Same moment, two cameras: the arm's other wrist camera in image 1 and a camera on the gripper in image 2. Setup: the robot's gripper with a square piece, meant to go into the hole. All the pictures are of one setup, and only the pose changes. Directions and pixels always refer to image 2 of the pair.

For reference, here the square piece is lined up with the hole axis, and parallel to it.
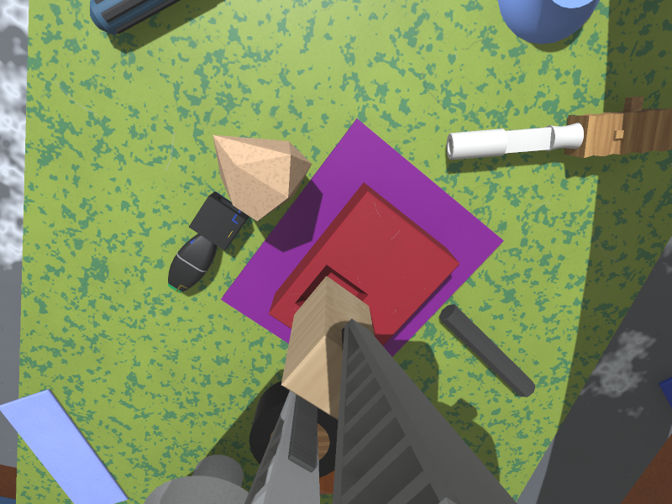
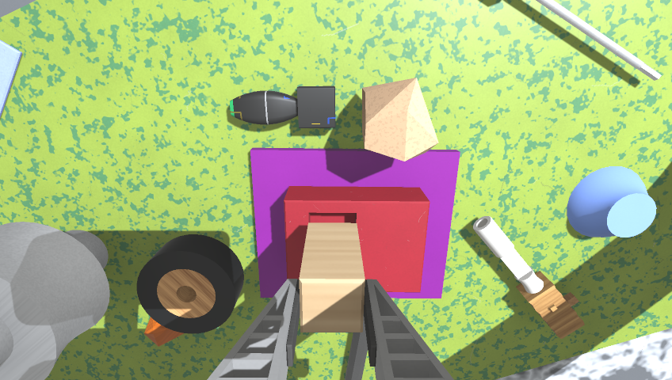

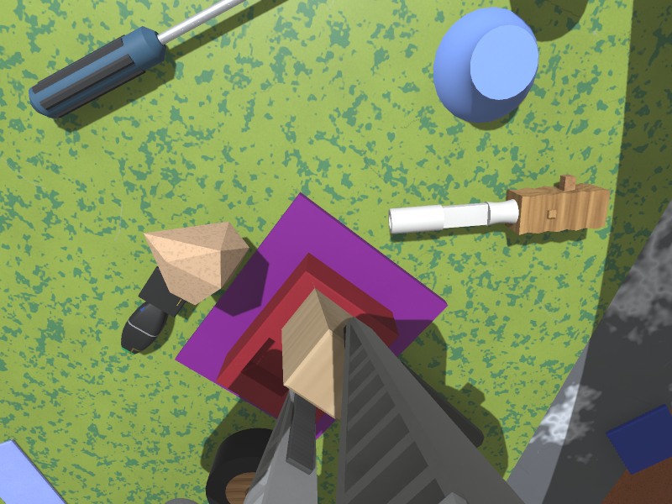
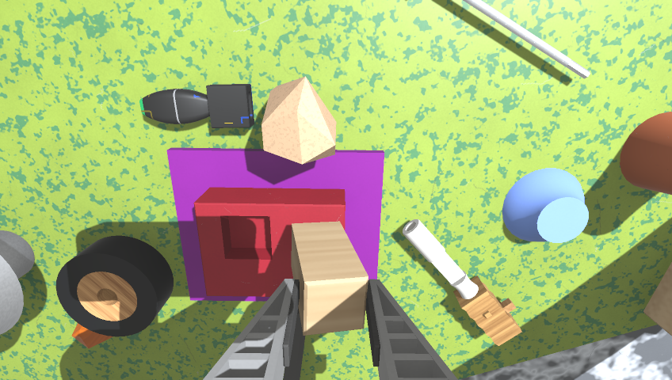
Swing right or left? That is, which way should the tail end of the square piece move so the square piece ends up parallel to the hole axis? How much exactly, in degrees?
Left, 11.9°
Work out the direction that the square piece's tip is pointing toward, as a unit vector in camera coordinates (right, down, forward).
[-0.21, -0.34, 0.92]

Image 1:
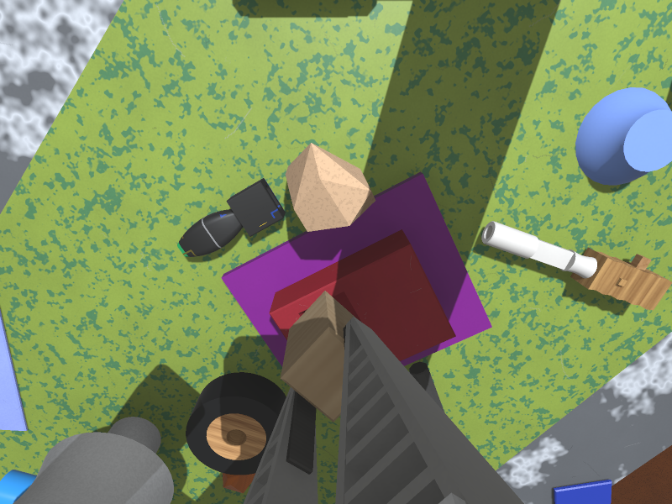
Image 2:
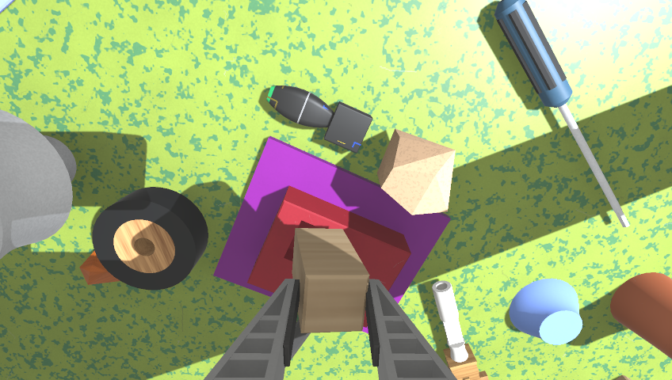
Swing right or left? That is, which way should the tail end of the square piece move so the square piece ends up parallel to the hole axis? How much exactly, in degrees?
Left, 9.9°
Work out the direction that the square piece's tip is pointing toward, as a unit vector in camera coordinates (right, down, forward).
[-0.19, -0.25, 0.95]
